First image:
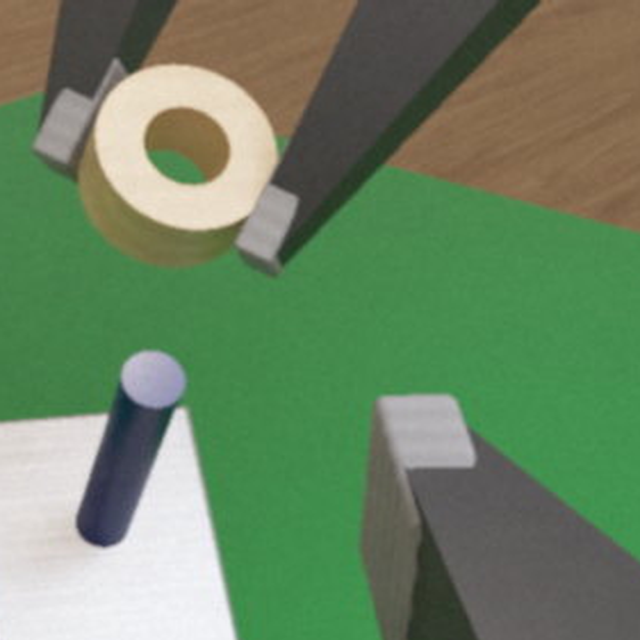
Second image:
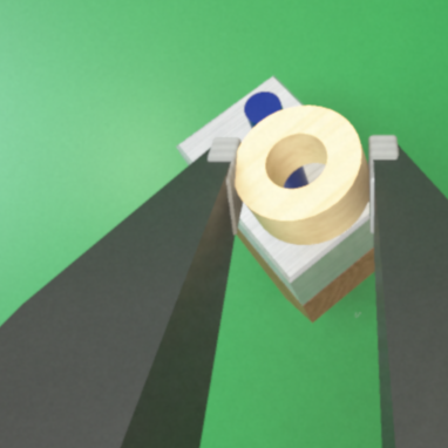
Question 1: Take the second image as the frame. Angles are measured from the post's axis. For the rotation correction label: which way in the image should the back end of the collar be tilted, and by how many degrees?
Right, 4.8°
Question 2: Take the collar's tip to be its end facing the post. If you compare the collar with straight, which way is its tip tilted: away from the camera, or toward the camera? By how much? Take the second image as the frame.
Toward the camera, 4.2 degrees
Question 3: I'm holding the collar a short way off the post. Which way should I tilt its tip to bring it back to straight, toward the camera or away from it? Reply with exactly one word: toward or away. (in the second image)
away
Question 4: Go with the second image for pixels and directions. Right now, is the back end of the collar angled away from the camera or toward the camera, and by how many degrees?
Away from the camera, 4.2 degrees
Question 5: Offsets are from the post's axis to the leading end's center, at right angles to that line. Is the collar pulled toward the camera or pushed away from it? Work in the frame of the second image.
pulled
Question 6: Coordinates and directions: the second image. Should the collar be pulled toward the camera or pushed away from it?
pushed
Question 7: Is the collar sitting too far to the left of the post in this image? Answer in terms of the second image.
No
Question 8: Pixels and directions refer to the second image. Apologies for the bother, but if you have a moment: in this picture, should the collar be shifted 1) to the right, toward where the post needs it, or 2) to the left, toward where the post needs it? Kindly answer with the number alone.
2
